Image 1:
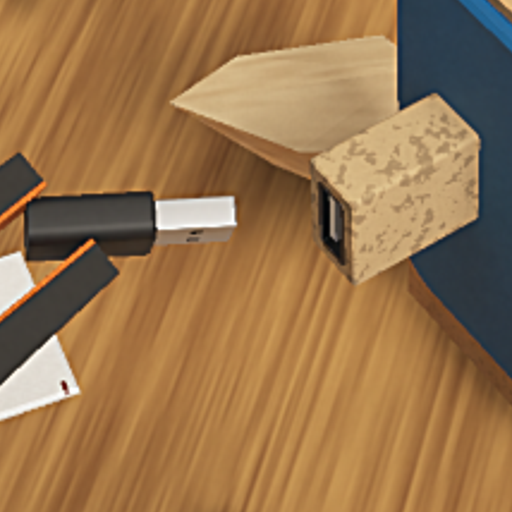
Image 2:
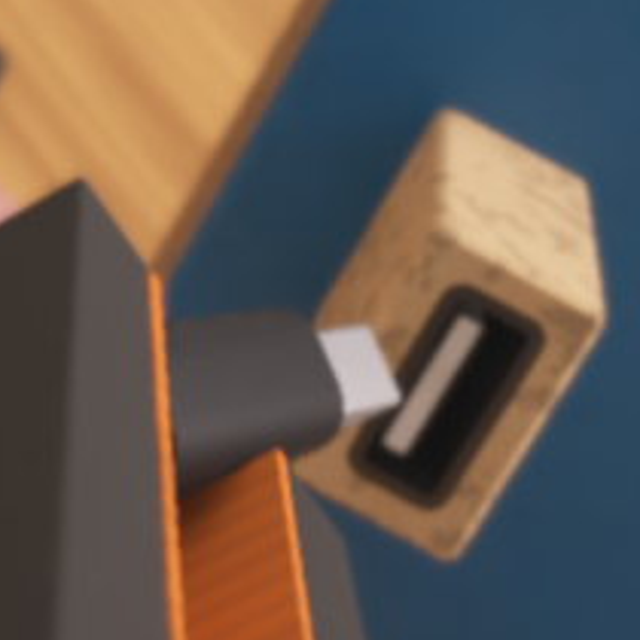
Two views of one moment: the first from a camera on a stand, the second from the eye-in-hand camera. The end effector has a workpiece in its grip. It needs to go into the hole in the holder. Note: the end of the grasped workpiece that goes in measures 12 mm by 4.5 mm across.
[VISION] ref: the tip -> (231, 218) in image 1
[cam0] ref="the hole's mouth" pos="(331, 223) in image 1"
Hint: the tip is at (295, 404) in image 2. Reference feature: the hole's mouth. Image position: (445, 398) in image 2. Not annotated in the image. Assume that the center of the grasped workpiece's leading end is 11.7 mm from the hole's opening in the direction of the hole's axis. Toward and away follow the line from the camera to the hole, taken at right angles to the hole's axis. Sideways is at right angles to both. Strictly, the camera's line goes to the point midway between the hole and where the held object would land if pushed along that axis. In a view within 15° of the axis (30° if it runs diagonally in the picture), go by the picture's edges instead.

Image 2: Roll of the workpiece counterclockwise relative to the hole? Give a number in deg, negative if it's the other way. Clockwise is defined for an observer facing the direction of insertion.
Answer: -31
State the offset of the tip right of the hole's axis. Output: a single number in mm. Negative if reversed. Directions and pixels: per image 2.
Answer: -8.5
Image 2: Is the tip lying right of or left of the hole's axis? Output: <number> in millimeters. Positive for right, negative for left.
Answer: -8.5
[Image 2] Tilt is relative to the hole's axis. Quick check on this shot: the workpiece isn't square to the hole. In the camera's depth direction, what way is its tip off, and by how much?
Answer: Away from the camera, 17°
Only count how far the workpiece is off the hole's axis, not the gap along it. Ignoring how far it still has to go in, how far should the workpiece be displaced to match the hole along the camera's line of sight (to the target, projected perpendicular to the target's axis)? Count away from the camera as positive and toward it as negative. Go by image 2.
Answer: +3.9 mm
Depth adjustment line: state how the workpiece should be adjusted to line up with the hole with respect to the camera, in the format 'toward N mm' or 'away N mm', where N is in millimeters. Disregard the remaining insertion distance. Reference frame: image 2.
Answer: away 3.9 mm
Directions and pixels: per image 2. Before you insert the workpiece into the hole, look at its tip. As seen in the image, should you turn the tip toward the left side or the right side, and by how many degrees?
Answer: The left side, 22 degrees
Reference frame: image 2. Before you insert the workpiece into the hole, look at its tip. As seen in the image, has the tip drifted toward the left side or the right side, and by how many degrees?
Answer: The right side, 22 degrees
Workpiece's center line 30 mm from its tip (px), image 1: (30, 230)
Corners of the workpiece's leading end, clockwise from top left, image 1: (234, 195), (236, 225), (228, 241), (226, 211)
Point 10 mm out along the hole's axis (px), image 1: (276, 254)
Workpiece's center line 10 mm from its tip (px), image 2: (215, 422)
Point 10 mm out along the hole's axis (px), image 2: (443, 475)
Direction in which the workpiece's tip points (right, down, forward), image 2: [0.50, 0.12, 0.86]
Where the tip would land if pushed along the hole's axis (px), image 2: (308, 320)
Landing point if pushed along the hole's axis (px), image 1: (296, 184)
